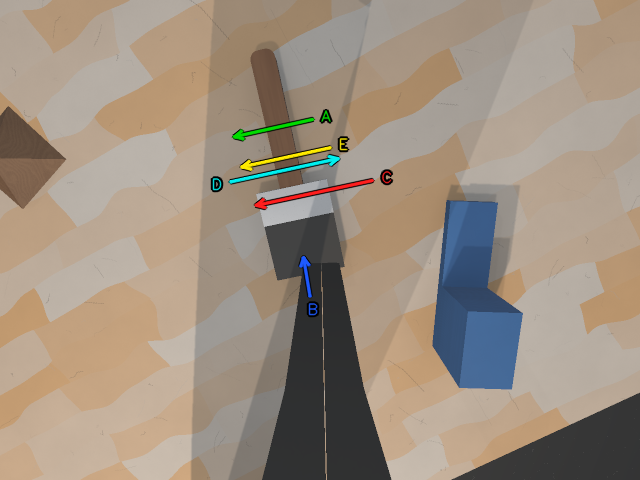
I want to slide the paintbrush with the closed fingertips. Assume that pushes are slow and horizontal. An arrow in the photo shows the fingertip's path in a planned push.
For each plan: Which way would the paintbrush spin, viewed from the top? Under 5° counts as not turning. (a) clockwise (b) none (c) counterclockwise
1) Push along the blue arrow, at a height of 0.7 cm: b
